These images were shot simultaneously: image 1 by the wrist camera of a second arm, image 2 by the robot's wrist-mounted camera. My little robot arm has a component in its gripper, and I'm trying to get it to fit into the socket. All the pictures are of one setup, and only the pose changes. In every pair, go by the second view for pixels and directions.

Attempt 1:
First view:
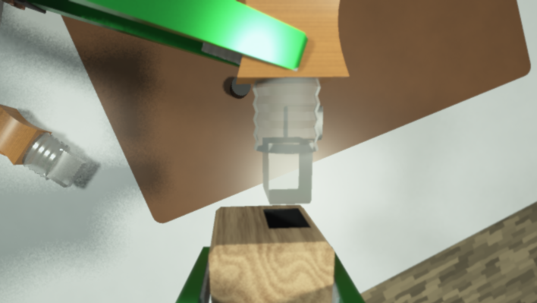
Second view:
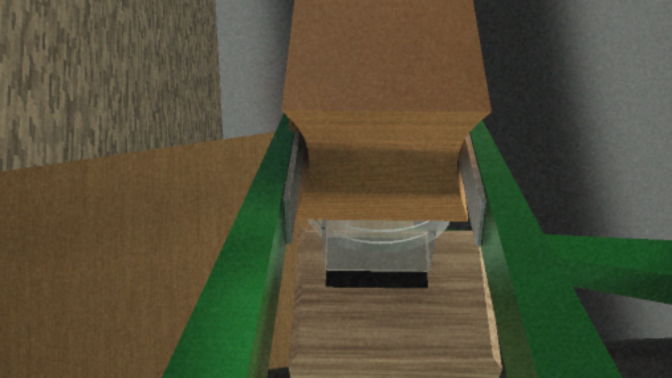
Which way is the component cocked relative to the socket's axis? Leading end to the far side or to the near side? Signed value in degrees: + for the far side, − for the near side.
0
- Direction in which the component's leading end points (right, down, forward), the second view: [0.01, 0.71, 0.71]

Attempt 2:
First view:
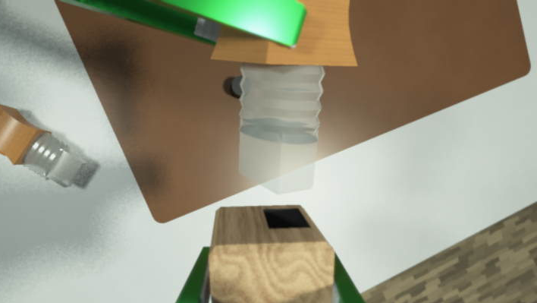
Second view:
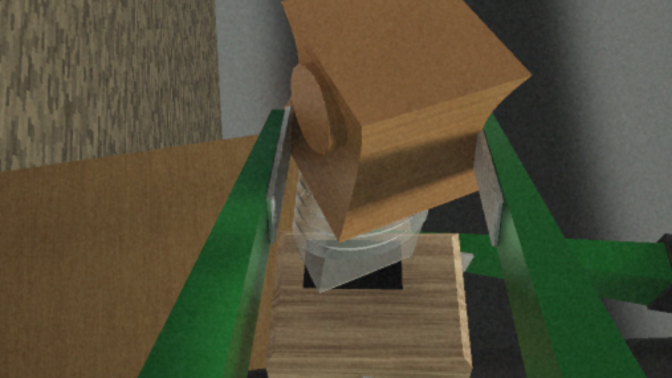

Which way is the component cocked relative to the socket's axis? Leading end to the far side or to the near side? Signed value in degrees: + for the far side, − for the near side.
-2
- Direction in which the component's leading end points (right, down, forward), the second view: [-0.12, 0.73, 0.67]

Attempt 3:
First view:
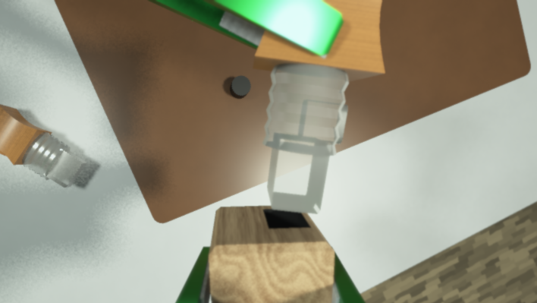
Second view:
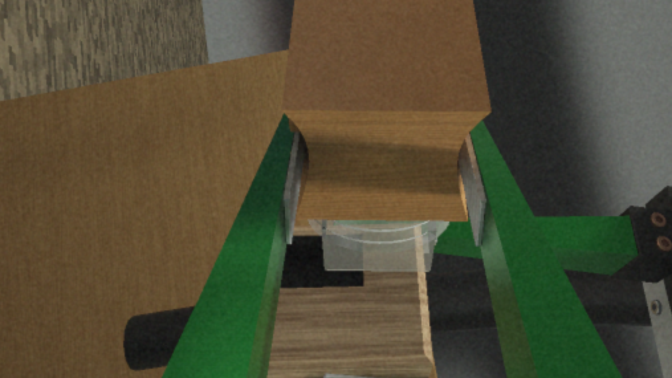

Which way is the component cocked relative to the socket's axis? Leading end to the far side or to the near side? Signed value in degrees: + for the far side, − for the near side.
-8
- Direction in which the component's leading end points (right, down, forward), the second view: [0.01, 0.71, 0.71]
